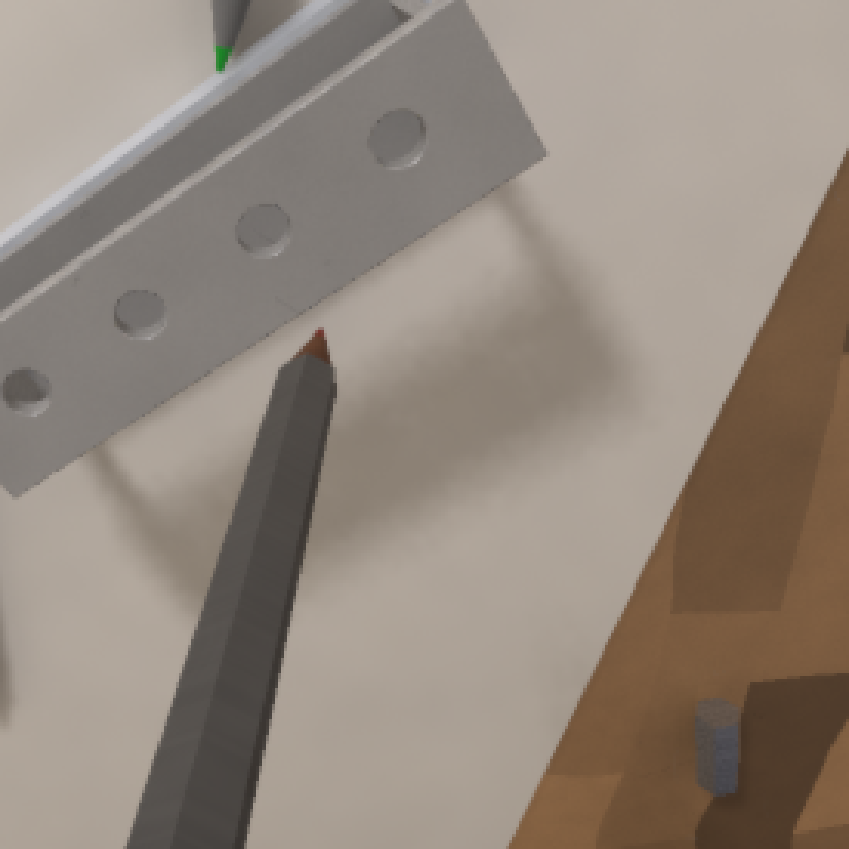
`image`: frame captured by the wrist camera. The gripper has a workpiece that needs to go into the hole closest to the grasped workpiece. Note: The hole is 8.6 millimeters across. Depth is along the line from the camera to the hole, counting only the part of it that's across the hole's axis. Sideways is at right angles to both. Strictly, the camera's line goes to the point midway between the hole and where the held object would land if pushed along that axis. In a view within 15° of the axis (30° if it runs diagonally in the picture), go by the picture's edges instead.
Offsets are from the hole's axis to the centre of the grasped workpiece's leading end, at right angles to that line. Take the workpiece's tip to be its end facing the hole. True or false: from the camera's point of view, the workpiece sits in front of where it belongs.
False
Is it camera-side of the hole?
No.
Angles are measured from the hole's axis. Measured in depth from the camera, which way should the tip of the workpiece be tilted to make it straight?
Toward the camera
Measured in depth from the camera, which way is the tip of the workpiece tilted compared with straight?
Away from the camera
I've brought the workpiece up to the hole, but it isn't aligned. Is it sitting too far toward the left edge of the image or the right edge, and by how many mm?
The right edge, 2.6 mm
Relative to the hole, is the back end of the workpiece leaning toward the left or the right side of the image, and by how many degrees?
Toward the left side, 14 degrees
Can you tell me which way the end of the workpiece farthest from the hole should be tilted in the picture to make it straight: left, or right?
Right
